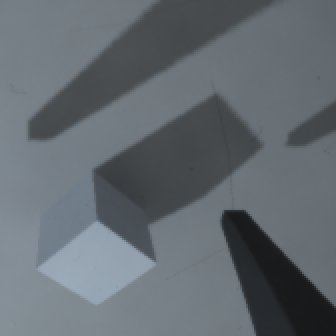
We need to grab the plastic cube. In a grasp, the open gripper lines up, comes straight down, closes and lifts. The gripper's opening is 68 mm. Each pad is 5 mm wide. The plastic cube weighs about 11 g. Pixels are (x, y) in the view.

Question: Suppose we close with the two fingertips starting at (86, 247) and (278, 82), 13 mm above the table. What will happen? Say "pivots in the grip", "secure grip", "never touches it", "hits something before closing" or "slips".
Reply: hits something before closing
